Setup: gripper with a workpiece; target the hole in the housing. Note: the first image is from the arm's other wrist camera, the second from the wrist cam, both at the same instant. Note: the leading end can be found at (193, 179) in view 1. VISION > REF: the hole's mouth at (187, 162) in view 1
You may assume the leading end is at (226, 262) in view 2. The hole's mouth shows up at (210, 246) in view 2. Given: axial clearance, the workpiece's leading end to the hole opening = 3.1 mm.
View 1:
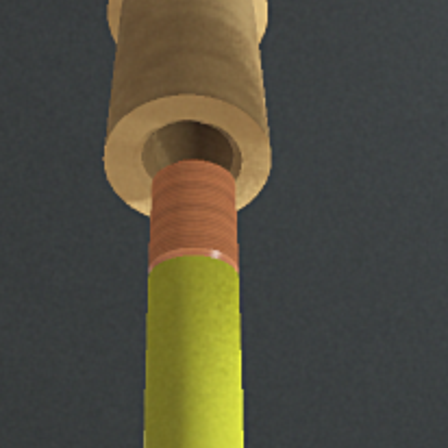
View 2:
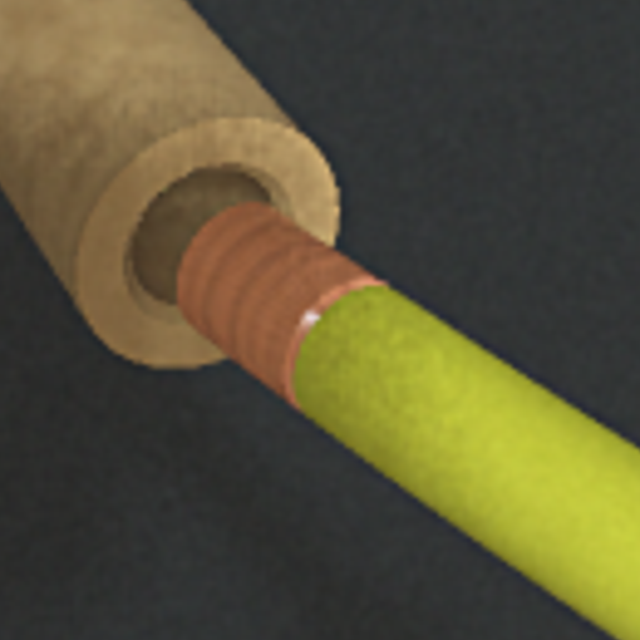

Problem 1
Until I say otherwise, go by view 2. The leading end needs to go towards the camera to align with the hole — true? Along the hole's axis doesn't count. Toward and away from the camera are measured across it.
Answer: No
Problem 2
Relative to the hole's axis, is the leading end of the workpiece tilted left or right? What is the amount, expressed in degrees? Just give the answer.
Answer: 11° left
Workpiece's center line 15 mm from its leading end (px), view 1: (193, 290)
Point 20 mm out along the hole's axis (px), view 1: (187, 286)
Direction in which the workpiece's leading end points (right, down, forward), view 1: [0.00, -0.82, 0.58]
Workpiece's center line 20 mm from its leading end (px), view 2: (420, 402)
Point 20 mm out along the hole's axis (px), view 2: (346, 416)
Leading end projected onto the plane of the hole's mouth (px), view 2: (207, 238)
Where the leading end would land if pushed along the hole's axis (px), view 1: (193, 162)
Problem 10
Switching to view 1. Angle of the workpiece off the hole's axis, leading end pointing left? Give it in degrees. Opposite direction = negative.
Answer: 0
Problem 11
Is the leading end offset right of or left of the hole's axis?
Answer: Right
